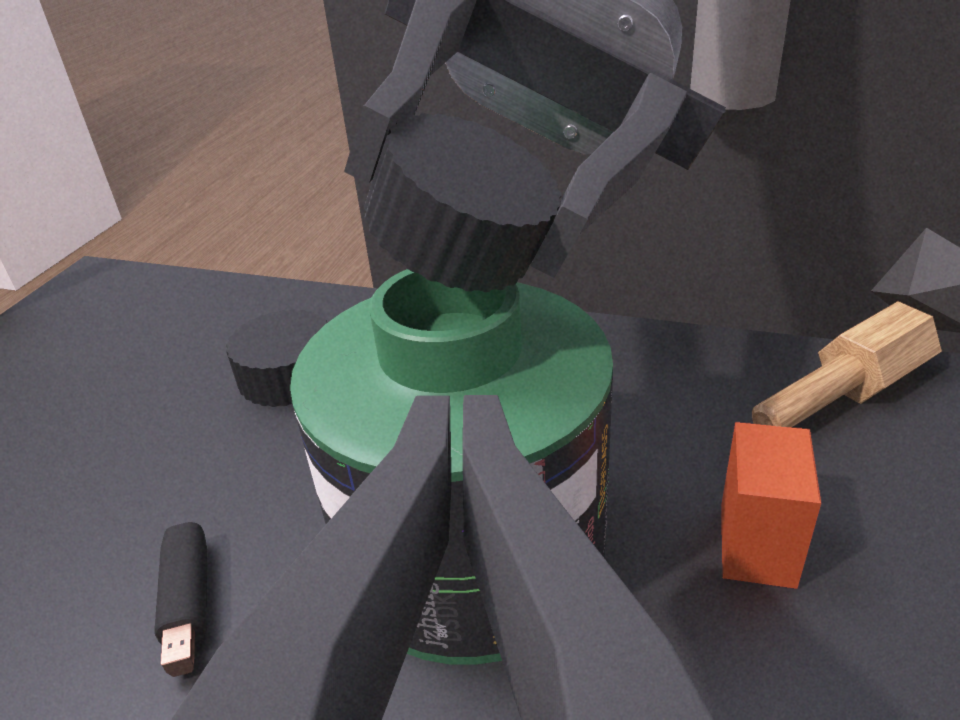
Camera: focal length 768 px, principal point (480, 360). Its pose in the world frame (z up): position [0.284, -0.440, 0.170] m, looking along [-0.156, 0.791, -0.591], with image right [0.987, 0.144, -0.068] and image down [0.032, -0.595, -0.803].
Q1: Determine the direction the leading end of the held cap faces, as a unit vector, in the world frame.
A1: [-0.44, 0.06, -0.90]
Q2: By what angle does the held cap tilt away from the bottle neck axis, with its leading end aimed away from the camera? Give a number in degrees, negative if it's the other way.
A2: 10
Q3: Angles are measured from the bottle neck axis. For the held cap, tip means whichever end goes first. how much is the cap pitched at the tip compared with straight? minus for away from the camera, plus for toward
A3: -10°
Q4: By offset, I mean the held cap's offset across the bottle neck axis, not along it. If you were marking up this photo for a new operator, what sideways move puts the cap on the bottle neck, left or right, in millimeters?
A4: Left, 3.0 mm
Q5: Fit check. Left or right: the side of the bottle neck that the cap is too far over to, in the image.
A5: Right
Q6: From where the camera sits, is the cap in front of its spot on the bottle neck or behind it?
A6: behind
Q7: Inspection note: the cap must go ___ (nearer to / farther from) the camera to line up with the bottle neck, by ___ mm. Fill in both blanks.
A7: Nearer to, 7.1 mm
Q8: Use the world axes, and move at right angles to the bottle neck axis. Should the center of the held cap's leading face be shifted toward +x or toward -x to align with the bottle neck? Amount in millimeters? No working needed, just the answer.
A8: 1.3 mm -x
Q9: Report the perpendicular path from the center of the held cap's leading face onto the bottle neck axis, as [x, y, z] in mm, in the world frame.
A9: [-1.3, -7.6, 0.0]
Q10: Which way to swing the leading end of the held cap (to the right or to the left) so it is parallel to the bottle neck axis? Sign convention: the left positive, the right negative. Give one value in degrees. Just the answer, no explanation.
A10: -24
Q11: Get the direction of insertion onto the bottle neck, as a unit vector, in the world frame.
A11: [0.00, 0.00, -1.00]
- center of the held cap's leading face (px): (448, 232)
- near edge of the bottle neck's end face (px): (447, 336)
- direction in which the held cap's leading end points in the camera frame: [-0.36, 0.67, 0.64]
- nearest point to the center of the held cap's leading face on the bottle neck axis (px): (438, 246)
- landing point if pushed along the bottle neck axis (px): (453, 281)
